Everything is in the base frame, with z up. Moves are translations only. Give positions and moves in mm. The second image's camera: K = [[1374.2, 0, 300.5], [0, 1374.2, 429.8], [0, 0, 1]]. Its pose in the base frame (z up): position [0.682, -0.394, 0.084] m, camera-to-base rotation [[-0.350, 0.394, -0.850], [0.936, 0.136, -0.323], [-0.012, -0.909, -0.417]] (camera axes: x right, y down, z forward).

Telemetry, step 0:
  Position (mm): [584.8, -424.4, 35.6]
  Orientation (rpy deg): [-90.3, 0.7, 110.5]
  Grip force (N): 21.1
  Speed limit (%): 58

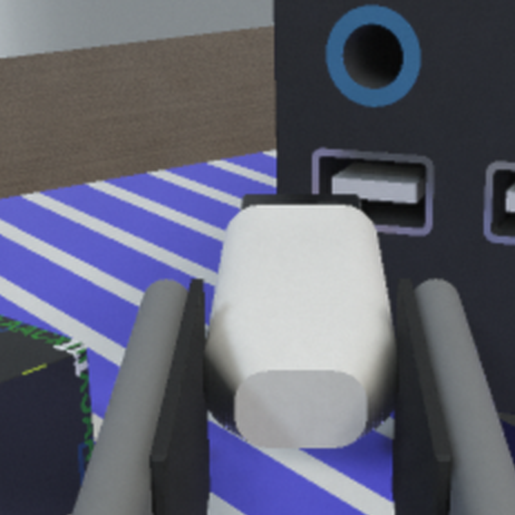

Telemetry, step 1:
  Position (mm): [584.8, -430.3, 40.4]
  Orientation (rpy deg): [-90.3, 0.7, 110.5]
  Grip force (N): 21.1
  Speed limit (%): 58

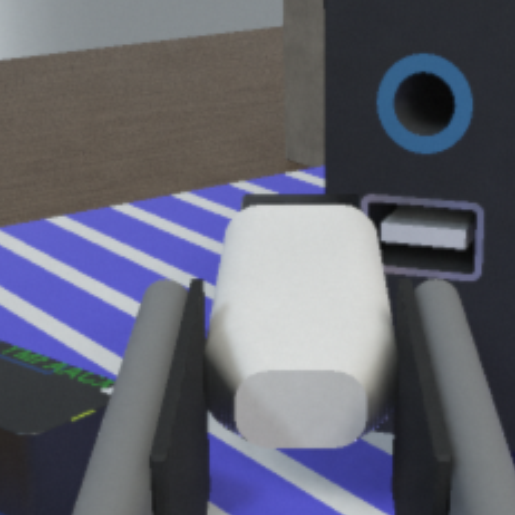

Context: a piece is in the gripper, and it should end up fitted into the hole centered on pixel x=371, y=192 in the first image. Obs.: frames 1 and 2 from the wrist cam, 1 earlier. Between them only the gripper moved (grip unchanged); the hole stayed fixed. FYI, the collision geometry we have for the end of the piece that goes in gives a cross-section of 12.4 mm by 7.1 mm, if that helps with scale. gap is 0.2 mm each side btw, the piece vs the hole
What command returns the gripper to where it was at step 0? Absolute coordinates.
[584.8, -424.4, 35.6]

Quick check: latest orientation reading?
[-90.3, 0.7, 110.5]

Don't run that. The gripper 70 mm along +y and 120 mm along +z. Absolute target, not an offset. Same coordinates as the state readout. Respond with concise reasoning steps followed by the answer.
Now at [584.8, -430.3, 40.4]
Move by [0.0, 70.0, 120.0]
x: 584.8 + 0.0 = 584.8
y: -430.3 + 70.0 = -360.3
z: 40.4 + 120.0 = 160.4
So: [584.8, -360.3, 160.4]
